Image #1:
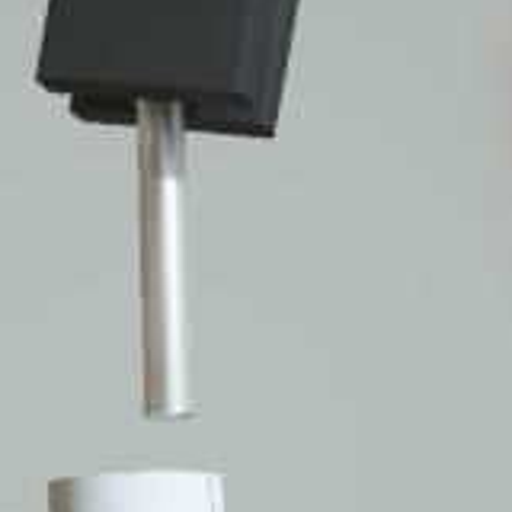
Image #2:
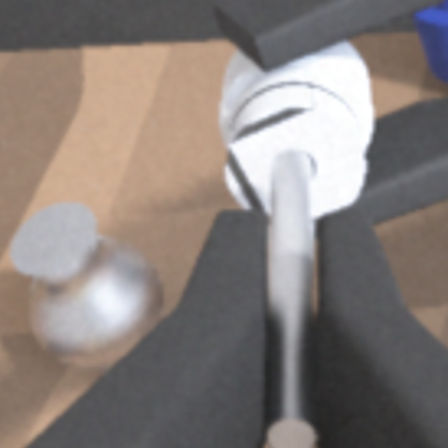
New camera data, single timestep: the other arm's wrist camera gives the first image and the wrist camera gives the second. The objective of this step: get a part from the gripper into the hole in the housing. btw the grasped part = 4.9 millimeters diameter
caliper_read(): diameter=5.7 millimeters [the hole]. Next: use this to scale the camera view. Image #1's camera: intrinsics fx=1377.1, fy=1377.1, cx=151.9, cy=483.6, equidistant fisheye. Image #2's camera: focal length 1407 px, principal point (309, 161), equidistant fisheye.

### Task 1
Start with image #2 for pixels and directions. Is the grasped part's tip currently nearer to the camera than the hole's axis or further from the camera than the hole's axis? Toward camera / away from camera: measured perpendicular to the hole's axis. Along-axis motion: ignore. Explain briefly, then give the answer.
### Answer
Image #2: tip at (291, 164), hole at (295, 168)
Image #1: tip at (169, 418), hole at (134, 480)
Let g be the gap along the axis, d the offset away from image #2's camera, and s the offset to the right in image #2
s ≈ -0.5 mm
In image #2 it looks -0.5 mm out along the axis: 0.47 g + 0.88 d = -0.5
In image #1 it looks 6.0 mm out along the axis: 1.0 g - 0.02 d + 0.07 s = 6.0
Solving: g = 6.0 mm, d = -3.8 mm
Final answer: nearer

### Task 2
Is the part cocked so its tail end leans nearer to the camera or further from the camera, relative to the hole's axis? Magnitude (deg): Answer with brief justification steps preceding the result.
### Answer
Tip at (291, 164)
50 mm back along its center line: (291, 418)
If it were straight, that would be at (287, 424)
The difference has a component of 6.0 px nearer to the camera
At about 8.61 px/mm, that's 6.0 / 8.61 = 0.7 mm
Its tail end leans asin(0.7 / 50) = 1° that way, so its tip points further from the camera
Final answer: 1° nearer

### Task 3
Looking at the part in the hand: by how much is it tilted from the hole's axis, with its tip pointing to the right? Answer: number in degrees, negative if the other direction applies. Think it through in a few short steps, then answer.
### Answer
Tip at (291, 164)
50 mm back along its center line: (291, 418)
If it were straight, that would be at (287, 424)
The difference has a component of 3.9 px to the right
At about 11.06 px/mm, that's 3.9 / 11.06 = 0.4 mm
Its tail end leans asin(0.4 / 50) = 0° that way
Final answer: 0
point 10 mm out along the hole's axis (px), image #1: (130, 381)
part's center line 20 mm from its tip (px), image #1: (163, 225)
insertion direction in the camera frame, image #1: [0.04, 1.00, -0.07]
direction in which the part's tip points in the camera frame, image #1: [0.03, 1.00, -0.06]
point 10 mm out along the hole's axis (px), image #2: (294, 208)
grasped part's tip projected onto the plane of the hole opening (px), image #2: (291, 142)
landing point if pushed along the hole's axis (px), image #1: (171, 478)

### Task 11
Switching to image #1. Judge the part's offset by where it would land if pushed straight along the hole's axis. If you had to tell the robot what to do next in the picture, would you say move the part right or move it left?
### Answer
I'd say move it left.
